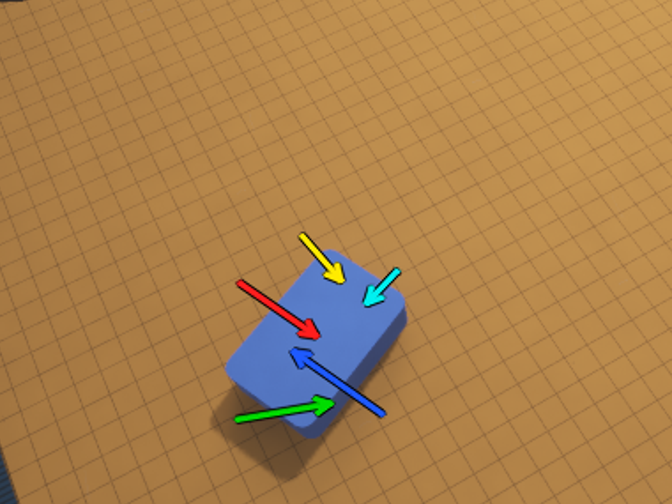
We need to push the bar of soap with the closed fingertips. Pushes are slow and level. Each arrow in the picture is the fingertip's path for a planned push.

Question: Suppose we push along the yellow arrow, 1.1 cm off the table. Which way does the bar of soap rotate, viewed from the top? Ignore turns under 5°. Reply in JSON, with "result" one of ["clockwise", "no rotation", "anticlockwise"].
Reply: {"result": "clockwise"}
